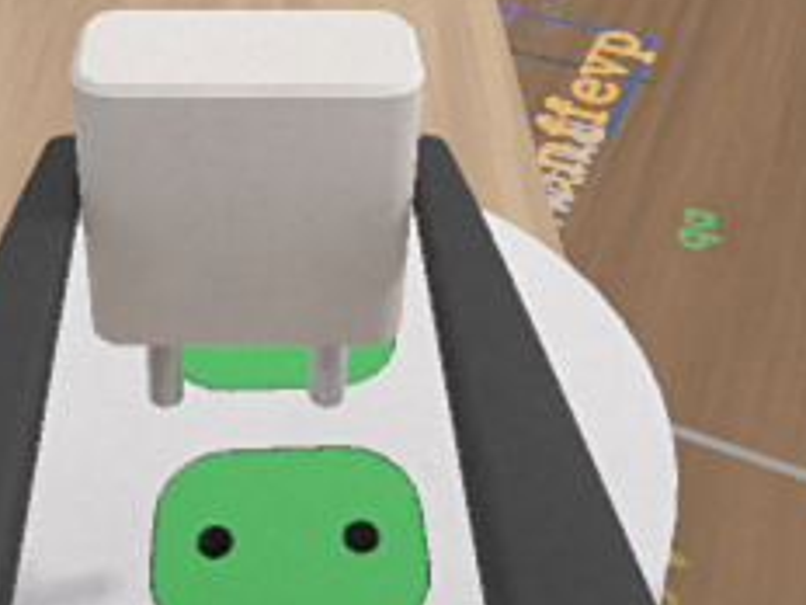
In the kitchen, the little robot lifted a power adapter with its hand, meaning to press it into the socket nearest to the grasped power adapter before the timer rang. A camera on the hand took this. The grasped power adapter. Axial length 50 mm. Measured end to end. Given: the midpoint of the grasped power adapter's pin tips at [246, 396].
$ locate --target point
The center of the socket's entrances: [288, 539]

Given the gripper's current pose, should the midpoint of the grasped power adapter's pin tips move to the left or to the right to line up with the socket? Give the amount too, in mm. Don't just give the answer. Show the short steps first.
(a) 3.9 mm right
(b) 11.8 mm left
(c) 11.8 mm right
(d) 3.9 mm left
Bottom at [246, 396], socket at [288, 539]
Gap along the axis ≈ 26.8 mm
Pushed straight in, it lands at [258, 540]
Its miss has a component of 29.8 px to the left
Scale that way ≈ 7.7 px/mm
Offset = 29.8 / 7.7 = 3.9 mm
=> a
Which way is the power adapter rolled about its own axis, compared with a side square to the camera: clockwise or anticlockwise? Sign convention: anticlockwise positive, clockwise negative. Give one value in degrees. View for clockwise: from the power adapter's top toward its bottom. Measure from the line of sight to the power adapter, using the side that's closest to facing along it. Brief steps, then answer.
Across its bottom, its midline runs from [149, 396] to [343, 396]
Square to the camera, that would run from [149, 396] to [343, 396]
So it's rolled about 0°
=> 0
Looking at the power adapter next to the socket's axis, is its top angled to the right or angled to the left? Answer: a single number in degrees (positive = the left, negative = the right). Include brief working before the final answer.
Bottom at [246, 396]
30 mm back along its center line: [246, 200]
If it were straight, that would be at [230, 200]
The difference has a component of 16.4 px to the right
At about 9.36 px/mm, that's 16.4 / 9.36 = 1.8 mm
Its top leans asin(1.8 / 30) = 3° that way, so its bottom points to the left
=> -3
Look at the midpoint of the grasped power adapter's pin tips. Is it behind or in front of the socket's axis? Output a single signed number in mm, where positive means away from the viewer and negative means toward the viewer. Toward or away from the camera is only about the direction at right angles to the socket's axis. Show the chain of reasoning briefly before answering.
Bottom at [246, 396], socket at [288, 539]
Gap along the axis ≈ 26.8 mm
Pushed straight in, it lands at [258, 540]
Its miss has a component of 1.5 px away from the viewer
Scale that way ≈ 6.93 px/mm
Offset = 1.5 / 6.93 = 0.2 mm
=> 0.2
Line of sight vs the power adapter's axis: 41 degrees
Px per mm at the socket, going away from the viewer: 6.9
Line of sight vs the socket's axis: 35 degrees
